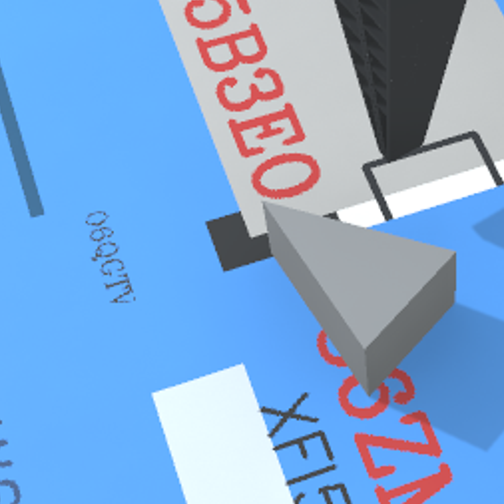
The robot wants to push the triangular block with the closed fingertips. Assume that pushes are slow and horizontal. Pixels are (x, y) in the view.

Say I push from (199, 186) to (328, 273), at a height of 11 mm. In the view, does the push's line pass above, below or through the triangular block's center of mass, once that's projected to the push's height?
Through it

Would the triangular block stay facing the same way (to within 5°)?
Yes.
